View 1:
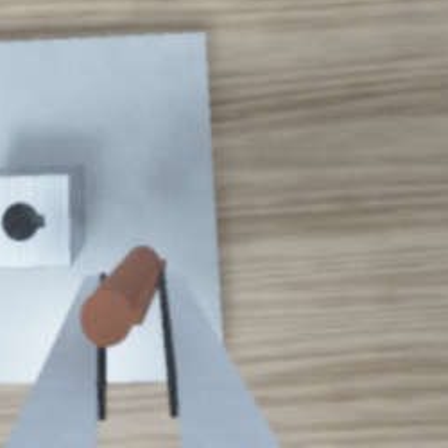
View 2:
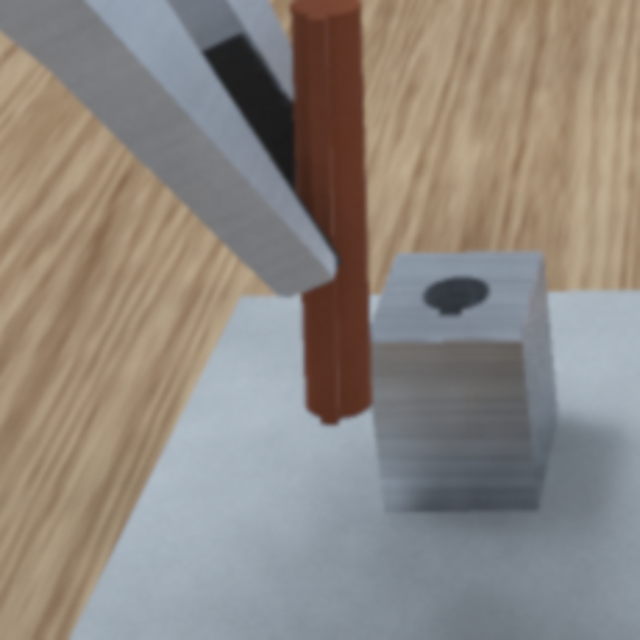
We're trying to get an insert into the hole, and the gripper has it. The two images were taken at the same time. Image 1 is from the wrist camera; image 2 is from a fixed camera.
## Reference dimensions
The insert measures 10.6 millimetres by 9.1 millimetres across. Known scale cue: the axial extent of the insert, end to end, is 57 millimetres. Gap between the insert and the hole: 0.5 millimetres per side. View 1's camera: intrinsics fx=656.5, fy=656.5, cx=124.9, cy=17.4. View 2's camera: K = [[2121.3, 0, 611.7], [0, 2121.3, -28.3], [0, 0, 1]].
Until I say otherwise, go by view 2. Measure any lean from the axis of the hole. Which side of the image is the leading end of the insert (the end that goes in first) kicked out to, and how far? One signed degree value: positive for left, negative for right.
5°

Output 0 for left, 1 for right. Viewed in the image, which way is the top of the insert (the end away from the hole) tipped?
1

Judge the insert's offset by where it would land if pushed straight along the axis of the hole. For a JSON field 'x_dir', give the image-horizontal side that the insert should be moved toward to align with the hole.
right

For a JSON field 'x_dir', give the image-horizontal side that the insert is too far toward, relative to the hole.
left

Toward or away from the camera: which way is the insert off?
Toward the camera

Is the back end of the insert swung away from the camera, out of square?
Yes

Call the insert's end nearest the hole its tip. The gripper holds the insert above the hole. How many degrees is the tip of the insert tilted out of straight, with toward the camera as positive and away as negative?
+2°

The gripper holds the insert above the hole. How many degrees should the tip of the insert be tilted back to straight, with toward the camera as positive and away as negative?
-2°
